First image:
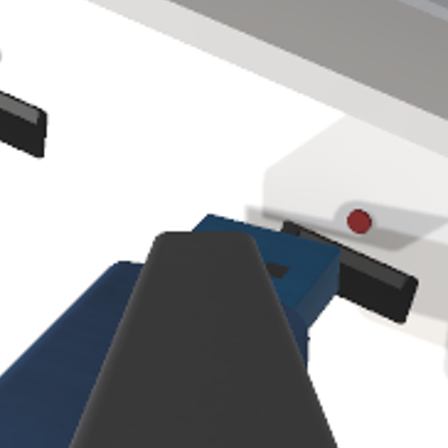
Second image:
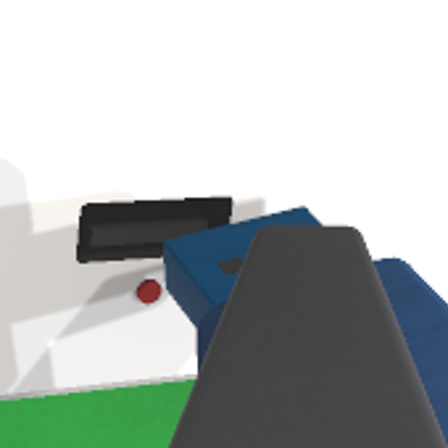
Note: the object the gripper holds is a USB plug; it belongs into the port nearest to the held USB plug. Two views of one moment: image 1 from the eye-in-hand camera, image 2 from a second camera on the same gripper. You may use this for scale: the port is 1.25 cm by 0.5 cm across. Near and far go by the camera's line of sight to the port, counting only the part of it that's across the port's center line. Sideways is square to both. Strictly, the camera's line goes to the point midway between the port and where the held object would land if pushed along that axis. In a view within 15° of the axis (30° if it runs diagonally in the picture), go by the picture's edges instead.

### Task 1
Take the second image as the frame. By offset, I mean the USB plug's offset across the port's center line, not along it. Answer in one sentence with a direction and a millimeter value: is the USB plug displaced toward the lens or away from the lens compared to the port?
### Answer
It is displaced 4.3 mm away from the lens.

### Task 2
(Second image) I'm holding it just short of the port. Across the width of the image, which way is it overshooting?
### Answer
To the right.

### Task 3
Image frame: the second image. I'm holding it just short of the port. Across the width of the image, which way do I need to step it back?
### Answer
To the left.

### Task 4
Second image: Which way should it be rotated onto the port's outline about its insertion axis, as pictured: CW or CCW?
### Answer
CW
